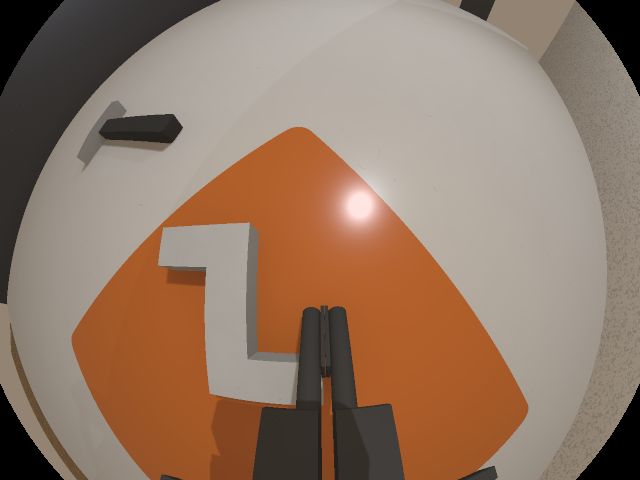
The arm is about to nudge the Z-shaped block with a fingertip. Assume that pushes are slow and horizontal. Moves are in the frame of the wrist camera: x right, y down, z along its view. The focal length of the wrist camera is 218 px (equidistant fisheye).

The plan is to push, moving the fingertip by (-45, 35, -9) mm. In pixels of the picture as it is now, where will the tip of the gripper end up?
(244, 369)

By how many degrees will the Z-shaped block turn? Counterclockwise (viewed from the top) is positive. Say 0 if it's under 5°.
-34

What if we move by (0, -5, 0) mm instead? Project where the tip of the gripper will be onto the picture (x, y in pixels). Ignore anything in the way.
(324, 304)

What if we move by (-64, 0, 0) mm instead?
(212, 306)

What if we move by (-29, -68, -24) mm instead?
(257, 171)
